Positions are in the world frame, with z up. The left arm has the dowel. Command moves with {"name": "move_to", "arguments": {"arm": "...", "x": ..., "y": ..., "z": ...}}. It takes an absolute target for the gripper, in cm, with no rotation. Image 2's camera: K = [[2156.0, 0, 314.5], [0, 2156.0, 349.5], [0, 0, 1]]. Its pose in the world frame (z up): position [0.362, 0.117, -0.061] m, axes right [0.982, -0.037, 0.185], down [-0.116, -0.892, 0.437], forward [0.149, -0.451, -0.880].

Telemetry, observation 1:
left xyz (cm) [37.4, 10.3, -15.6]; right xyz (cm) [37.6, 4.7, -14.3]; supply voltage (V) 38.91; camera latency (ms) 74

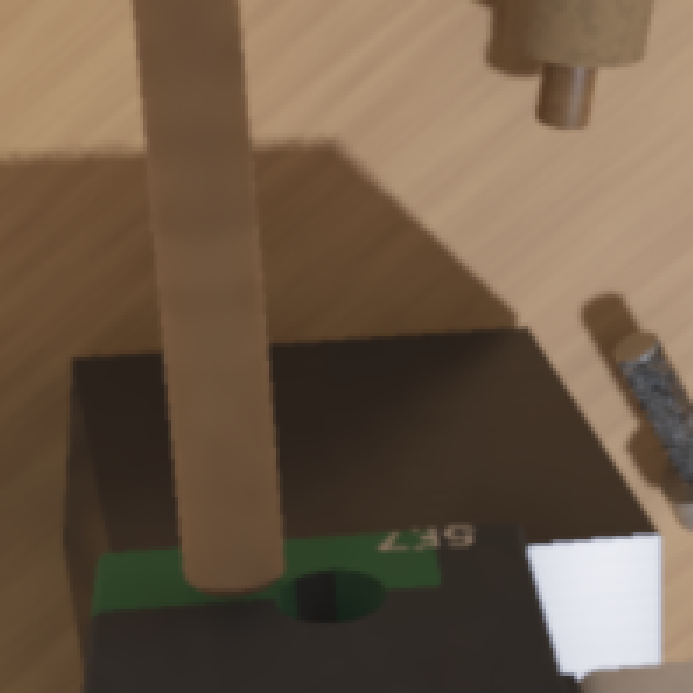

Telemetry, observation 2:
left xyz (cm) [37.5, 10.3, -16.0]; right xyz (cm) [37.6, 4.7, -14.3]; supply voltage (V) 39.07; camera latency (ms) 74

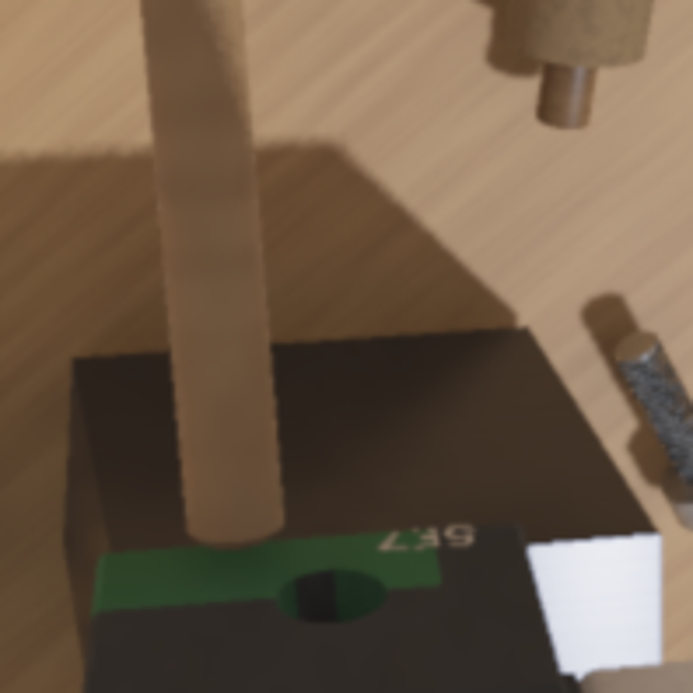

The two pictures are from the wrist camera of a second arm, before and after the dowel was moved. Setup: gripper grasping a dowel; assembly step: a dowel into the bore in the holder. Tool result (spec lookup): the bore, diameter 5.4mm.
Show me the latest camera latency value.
74 ms

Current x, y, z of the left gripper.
[37.5, 10.3, -16.0]
